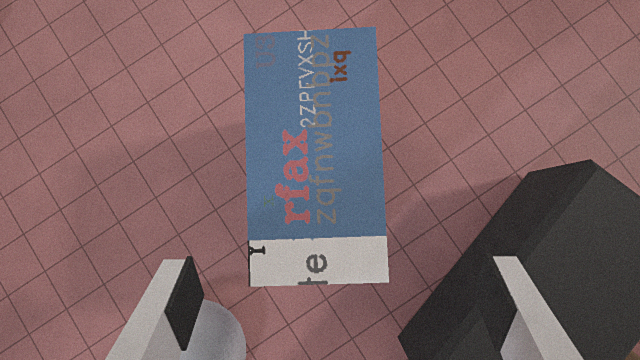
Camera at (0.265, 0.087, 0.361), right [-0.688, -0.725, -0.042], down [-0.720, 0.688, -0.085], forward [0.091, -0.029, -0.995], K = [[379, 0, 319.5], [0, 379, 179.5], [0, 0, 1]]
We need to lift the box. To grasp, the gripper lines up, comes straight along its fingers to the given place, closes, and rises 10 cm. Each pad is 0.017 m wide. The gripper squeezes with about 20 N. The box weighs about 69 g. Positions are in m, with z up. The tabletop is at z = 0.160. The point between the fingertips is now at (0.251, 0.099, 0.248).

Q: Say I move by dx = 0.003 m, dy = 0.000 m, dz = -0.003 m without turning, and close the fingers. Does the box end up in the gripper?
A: Yes

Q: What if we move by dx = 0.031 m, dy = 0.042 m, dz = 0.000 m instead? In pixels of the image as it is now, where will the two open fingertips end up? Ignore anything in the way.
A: (29, 297) and (299, 295)

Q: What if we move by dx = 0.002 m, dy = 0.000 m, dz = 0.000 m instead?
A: (194, 271) and (474, 268)
